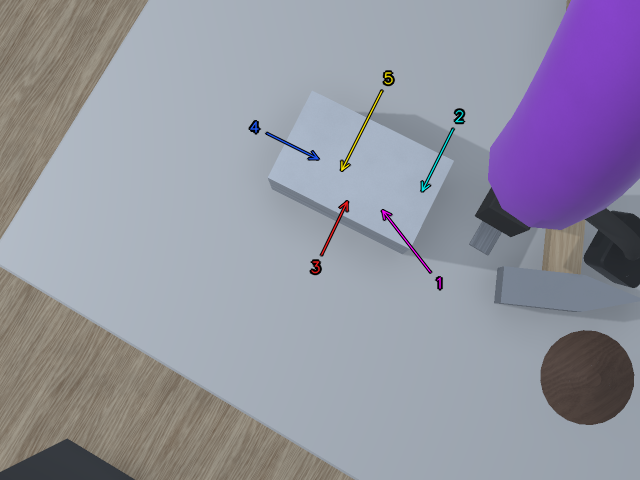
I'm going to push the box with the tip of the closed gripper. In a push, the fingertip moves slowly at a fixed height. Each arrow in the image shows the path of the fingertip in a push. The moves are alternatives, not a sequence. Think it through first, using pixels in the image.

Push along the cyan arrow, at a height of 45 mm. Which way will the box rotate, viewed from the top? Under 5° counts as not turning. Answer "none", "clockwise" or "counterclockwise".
Center of mass: (358, 175)
Path: (453, 129) to (422, 190)
Looking along the push, its line passes 48 mm left of the center of mass.
Pushing on the left turns it clockwise.
Answer: clockwise

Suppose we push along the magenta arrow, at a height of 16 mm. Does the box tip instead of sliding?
Center of mass: (358, 175)
Path: (430, 272) to (382, 210)
The push is 16 mm up, and the edge of the base is 66 mm past the center of mass.
Tipping takes table friction over about 4.1, and most tables have less.
Answer: No.
